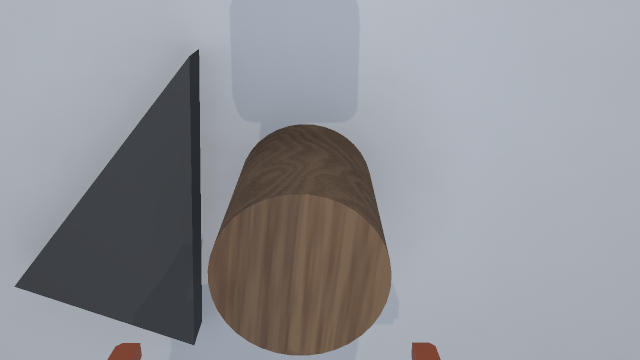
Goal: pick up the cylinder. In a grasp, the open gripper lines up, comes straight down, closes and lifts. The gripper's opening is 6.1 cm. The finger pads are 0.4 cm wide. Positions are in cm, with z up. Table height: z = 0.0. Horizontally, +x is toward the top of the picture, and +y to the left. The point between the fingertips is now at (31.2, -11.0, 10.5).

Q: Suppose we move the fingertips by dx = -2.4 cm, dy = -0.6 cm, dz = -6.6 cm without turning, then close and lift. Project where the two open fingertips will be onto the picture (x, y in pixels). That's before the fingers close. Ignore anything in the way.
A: (219, 287) and (396, 287)

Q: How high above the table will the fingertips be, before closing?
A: 3.9 cm

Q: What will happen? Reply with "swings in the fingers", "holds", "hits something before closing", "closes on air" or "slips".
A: slips

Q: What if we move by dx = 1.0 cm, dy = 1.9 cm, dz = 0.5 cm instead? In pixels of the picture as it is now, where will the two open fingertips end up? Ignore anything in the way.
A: (40, 322) and (327, 322)
